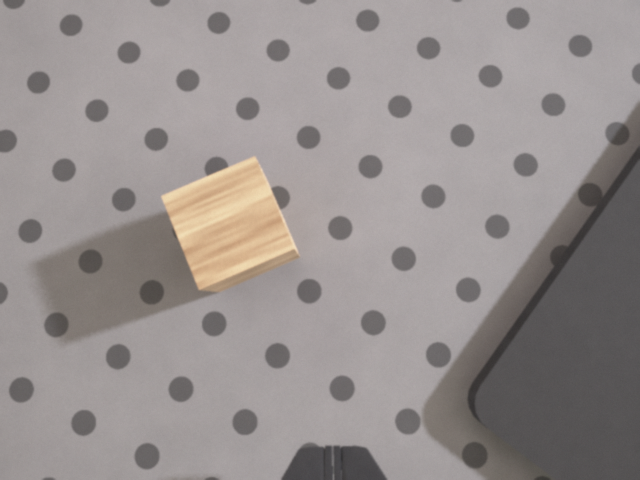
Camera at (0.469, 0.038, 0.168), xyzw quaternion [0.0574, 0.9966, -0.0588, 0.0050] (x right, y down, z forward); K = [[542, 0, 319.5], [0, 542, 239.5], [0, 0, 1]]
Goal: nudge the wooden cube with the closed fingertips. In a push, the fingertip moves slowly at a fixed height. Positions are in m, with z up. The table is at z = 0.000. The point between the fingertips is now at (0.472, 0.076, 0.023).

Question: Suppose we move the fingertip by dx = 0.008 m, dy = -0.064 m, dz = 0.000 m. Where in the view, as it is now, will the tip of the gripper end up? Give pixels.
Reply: (275, 211)

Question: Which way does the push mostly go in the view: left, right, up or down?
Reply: up

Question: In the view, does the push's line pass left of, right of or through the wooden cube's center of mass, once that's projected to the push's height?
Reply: Right of it

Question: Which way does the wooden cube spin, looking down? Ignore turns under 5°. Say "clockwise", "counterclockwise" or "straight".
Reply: counterclockwise
